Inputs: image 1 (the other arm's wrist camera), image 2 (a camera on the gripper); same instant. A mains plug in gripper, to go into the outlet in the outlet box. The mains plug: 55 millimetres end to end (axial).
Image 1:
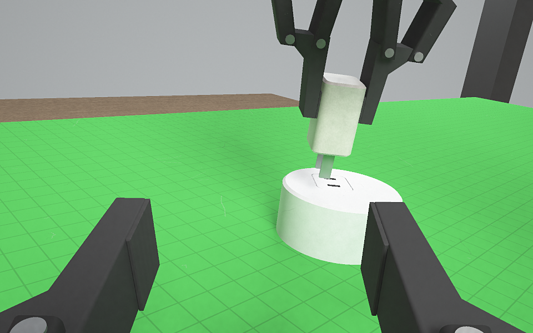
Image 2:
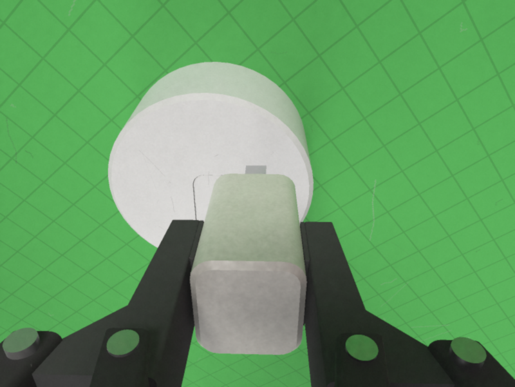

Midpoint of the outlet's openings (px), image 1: (331, 182)
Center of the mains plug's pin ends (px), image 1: (322, 173)
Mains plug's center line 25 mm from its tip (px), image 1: (330, 132)
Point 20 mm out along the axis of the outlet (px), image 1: (337, 151)
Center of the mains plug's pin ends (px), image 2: (256, 185)
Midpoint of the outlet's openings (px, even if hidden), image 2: (225, 208)
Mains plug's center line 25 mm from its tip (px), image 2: (253, 229)
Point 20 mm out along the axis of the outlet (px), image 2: (220, 245)
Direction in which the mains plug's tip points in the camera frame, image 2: [0.03, -0.48, 0.88]
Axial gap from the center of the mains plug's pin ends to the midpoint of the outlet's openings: 11 mm
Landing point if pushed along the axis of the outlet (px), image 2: (256, 167)
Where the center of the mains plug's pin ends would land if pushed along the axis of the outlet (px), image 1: (319, 190)
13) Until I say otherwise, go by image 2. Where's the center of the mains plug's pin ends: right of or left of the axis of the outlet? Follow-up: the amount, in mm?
10 mm right
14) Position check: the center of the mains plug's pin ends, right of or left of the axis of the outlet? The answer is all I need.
Right
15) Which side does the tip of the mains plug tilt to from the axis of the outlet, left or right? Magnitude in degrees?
1 deg right
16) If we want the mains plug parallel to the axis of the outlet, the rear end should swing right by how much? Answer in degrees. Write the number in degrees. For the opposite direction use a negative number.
1
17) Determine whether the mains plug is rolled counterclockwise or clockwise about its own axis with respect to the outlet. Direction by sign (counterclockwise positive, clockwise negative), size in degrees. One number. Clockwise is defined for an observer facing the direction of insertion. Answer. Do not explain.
1
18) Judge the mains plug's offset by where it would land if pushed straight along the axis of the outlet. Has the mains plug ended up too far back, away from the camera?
No
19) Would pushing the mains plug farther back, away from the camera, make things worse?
No
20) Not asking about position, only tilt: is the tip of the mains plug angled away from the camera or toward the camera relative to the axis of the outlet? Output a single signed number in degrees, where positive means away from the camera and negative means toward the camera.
6
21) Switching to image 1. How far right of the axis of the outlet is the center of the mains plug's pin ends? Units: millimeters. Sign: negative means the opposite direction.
-6
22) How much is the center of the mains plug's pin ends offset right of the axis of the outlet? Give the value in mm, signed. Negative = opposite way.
-6
